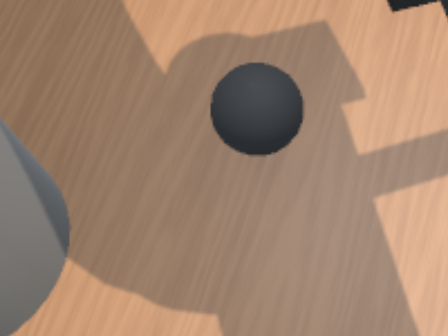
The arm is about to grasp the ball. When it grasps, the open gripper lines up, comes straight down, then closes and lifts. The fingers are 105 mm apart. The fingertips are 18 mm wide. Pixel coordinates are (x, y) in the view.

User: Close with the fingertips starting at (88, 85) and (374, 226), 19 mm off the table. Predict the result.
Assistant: It slips out as the fingers close.
